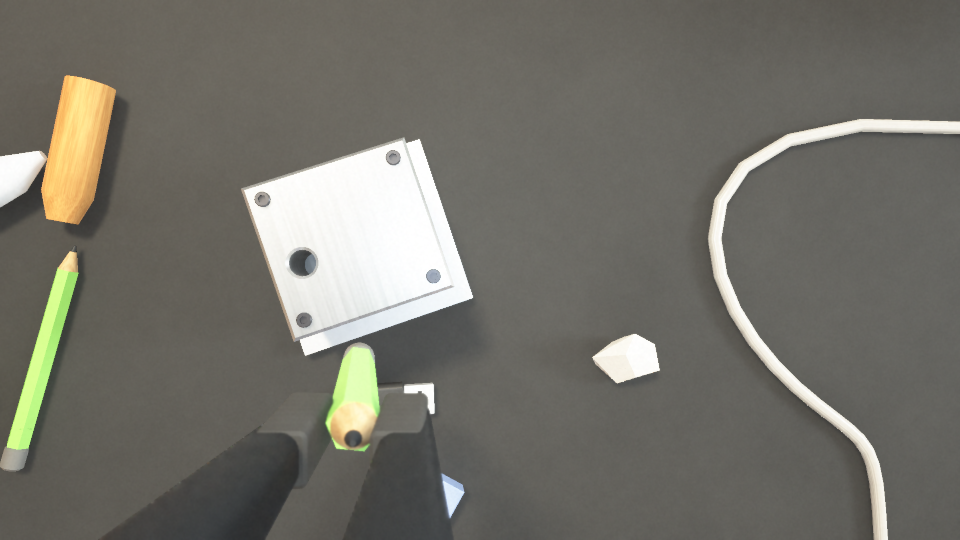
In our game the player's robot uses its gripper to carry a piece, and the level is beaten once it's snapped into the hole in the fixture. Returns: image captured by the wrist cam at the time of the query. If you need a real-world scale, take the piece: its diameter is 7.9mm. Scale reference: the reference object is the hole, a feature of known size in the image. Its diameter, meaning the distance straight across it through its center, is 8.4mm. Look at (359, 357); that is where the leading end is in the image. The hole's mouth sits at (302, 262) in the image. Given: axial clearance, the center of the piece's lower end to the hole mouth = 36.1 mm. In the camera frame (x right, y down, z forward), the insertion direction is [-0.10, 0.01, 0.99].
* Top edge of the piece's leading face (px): (359, 346)
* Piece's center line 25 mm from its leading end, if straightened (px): (349, 371)
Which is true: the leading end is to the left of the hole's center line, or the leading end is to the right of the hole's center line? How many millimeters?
20.6 mm right
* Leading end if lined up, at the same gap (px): (278, 260)
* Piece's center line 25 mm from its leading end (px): (358, 371)
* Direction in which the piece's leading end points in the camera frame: [-0.17, 0.01, 0.98]
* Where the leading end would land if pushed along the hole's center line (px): (368, 343)
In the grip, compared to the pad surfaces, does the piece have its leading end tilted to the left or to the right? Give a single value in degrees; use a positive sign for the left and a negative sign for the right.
7.4
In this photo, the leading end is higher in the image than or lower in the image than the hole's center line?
Lower
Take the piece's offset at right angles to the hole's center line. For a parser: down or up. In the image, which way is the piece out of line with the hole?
down
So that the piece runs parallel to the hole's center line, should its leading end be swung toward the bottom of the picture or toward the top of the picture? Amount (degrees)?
0.2° down
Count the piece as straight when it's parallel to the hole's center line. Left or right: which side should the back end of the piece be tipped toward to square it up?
Left
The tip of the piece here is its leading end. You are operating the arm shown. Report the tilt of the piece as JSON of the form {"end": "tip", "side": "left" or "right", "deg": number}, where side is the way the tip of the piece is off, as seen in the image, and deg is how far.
{"end": "tip", "side": "left", "deg": 4.1}
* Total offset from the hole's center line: 32.7 mm
